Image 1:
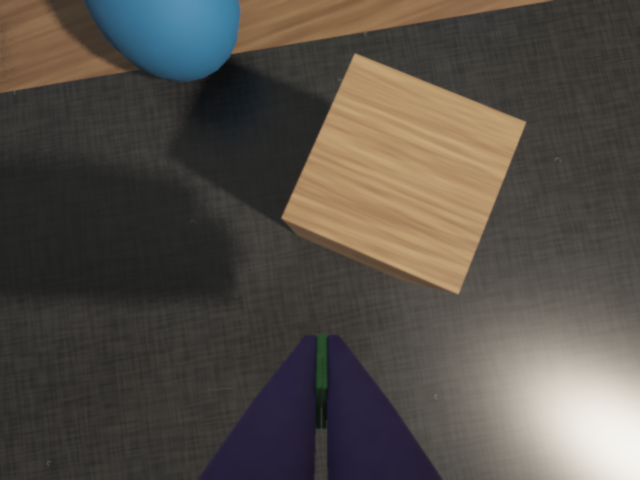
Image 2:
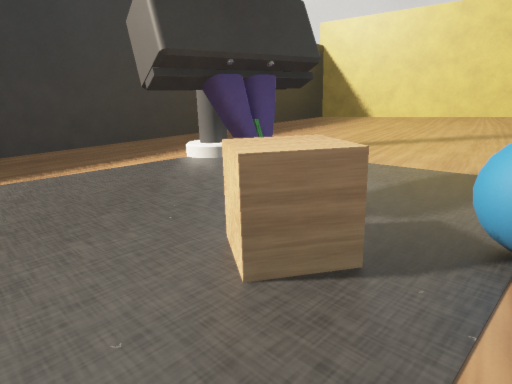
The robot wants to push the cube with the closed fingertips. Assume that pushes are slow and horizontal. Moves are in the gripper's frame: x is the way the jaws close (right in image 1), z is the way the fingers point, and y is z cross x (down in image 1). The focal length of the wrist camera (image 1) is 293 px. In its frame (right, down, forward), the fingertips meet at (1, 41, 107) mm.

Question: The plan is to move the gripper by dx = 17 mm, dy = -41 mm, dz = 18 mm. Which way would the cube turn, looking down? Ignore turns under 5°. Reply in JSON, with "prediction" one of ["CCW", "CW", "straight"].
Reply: {"prediction": "straight"}

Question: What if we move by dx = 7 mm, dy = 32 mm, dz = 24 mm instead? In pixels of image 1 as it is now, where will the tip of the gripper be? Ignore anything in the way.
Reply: (335, 371)

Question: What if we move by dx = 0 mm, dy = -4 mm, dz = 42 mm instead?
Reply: (322, 286)

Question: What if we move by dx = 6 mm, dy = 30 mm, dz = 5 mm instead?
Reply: (336, 402)
